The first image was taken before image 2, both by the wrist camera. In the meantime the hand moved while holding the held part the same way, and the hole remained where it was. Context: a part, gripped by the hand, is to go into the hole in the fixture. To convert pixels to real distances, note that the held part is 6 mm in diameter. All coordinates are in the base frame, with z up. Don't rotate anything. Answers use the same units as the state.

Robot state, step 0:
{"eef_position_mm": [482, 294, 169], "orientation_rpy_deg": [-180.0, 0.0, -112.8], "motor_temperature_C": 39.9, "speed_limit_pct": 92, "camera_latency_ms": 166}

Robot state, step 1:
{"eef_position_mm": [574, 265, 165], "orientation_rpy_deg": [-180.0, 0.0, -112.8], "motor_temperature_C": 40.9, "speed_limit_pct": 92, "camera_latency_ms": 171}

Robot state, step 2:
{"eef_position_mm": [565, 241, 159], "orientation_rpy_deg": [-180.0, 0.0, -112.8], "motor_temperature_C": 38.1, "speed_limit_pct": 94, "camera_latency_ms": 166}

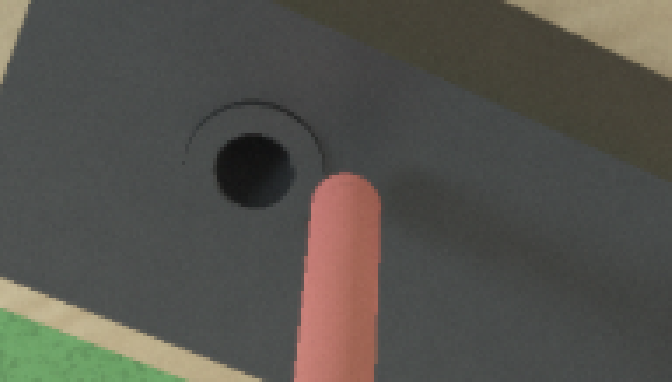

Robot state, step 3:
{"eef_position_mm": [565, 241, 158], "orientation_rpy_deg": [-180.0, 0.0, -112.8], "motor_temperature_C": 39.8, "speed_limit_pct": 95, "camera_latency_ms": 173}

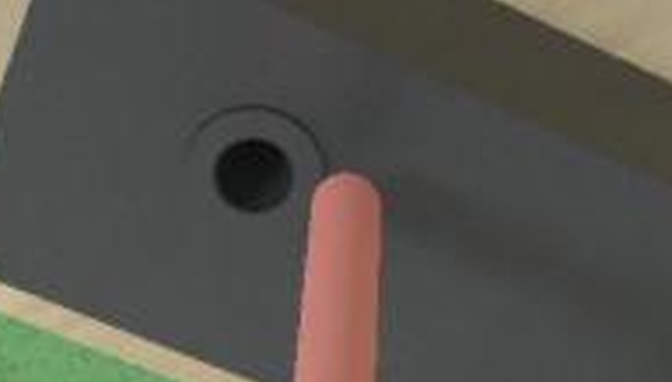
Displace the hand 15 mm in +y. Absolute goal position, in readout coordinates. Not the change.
[565, 256, 158]
